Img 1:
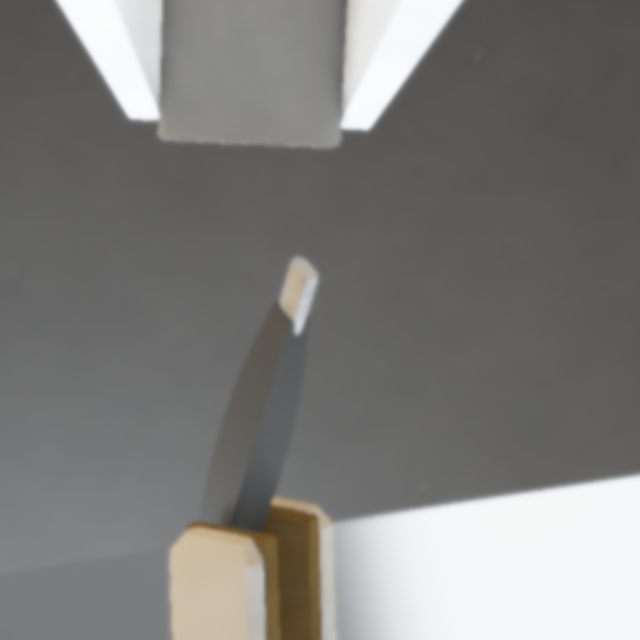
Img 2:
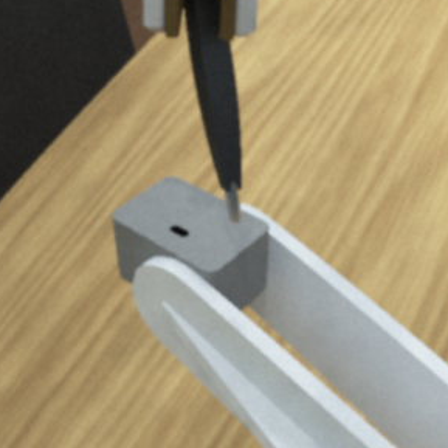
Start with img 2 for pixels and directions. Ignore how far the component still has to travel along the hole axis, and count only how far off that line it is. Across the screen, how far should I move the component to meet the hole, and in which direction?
10 mm to the left
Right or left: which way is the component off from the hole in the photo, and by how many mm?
Right, 10 mm
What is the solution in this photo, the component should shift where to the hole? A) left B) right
A
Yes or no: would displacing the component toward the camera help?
No
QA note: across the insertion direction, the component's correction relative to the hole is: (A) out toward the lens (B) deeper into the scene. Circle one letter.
B
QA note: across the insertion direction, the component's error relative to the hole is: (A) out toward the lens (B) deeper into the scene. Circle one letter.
A
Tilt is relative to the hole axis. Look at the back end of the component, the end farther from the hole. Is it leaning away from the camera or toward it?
Away
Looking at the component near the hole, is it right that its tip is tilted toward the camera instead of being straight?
Yes
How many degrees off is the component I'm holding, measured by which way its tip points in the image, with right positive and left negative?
7°
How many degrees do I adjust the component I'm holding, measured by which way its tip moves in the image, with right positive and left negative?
-7°
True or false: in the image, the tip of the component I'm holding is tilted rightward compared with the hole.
True
